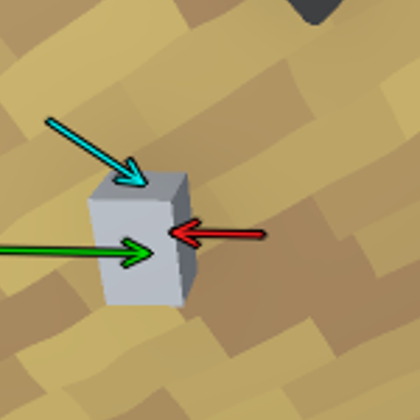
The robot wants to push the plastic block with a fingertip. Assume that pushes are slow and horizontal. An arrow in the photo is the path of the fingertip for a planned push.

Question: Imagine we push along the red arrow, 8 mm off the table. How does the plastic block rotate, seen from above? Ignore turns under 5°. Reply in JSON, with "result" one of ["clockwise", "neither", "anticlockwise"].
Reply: {"result": "neither"}

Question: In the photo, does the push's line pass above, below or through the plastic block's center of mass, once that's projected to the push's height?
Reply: Through it

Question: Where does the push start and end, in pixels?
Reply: From (261, 234) to (174, 232)
